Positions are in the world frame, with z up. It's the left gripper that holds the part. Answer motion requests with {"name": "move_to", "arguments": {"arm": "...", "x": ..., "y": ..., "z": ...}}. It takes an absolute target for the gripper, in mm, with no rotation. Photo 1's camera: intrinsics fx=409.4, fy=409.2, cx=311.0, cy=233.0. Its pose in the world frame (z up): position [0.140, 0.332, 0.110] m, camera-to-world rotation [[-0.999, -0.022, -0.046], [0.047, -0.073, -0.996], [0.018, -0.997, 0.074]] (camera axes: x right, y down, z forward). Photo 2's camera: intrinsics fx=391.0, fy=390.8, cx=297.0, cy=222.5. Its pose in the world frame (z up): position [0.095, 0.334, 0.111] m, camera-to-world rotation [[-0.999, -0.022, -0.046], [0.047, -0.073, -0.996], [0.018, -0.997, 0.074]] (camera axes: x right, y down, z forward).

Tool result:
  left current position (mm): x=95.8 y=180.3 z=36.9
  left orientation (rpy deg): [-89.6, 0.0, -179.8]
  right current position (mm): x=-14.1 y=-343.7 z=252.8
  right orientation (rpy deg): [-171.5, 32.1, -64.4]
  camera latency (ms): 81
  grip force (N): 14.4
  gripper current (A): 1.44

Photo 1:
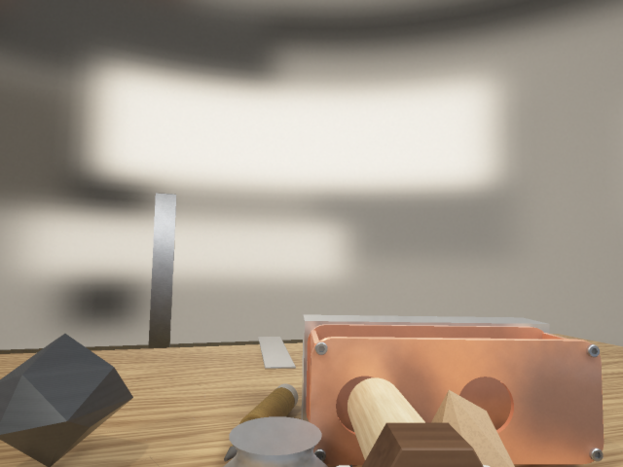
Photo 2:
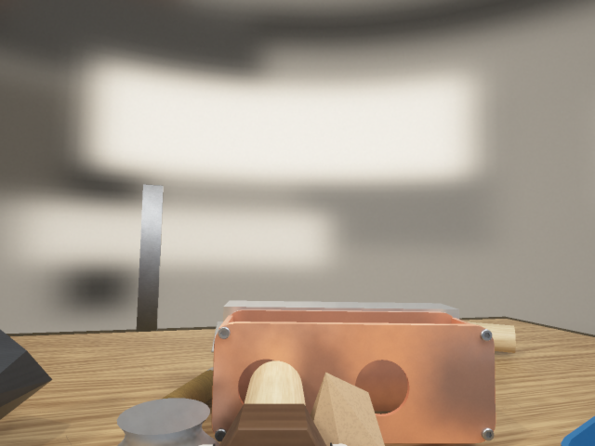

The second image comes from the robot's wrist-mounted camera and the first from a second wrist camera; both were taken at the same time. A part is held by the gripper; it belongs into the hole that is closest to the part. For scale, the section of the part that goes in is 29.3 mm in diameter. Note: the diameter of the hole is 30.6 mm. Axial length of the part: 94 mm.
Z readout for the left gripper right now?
36.9
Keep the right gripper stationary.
{"name": "move_to", "arguments": {"arm": "right", "x": -14.1, "y": -343.7, "z": 252.8}}
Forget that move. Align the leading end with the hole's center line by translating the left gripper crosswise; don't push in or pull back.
{"name": "move_to", "arguments": {"arm": "left", "x": 101.2, "y": 180.3, "z": 37.2}}
